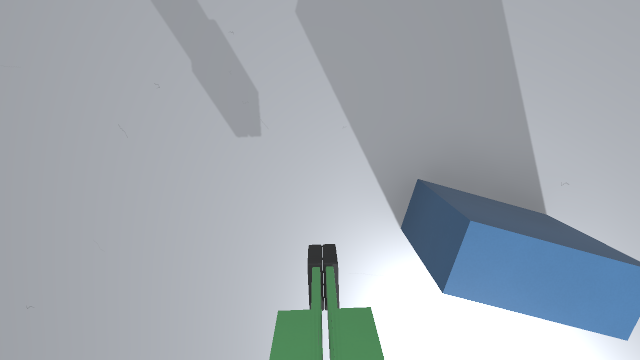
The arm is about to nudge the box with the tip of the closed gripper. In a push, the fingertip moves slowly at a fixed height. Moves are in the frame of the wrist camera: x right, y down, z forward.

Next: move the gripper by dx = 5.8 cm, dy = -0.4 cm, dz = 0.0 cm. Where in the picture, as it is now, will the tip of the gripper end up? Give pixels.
(440, 257)

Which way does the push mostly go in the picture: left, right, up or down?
right

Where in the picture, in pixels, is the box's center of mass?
(504, 246)

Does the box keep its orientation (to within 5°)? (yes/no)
yes
